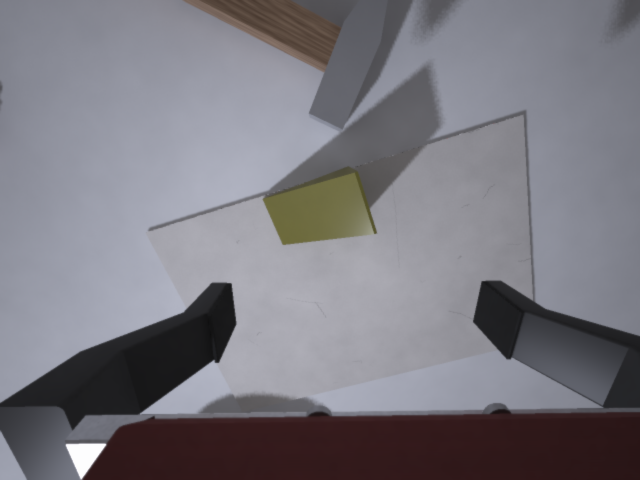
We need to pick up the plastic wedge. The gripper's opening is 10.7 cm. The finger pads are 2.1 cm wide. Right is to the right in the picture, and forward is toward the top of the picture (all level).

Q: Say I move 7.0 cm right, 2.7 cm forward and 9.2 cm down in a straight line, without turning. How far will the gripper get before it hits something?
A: About 8.8 cm
